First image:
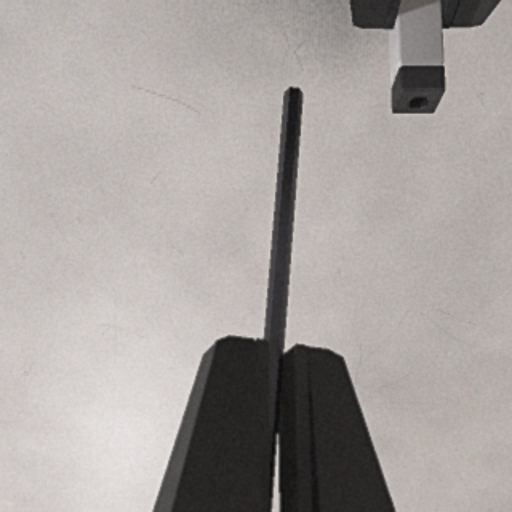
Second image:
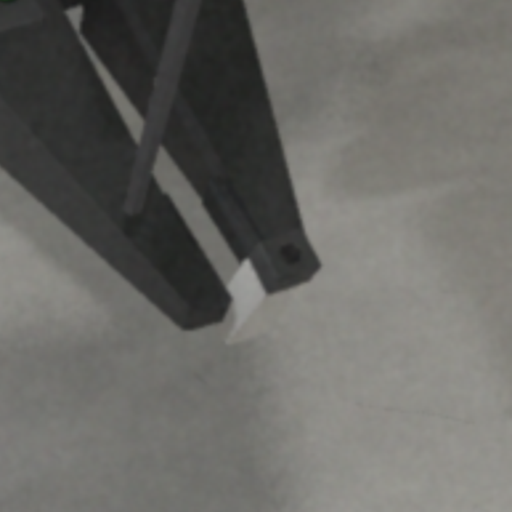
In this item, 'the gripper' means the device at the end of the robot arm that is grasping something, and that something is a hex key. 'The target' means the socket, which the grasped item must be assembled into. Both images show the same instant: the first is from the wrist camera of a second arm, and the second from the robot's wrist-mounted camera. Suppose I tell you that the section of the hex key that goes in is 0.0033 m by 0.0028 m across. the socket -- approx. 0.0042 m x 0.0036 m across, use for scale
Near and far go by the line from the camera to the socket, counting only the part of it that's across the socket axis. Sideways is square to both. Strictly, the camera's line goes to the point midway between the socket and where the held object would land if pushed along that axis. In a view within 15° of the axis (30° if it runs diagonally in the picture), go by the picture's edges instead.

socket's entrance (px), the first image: (418, 103)
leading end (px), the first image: (293, 91)
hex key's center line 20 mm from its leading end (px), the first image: (285, 201)
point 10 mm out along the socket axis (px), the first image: (420, 152)
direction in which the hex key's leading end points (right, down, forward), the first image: [0.09, -0.97, 0.22]
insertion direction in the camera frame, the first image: [0.00, -0.99, 0.16]
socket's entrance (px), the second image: (290, 253)
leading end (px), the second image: (132, 207)
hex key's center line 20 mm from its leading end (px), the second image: (154, 124)
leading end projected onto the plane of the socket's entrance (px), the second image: (122, 229)
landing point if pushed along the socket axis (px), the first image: (293, 57)
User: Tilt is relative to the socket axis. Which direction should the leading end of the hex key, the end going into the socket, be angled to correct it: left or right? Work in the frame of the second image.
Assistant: left
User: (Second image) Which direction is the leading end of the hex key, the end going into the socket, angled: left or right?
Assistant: right
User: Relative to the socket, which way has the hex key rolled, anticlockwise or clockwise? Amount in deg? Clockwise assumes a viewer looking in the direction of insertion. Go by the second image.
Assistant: Hard to tell from this view: probably between 23° clockwise and 7° anticlockwise. A closer look or another angle would help.
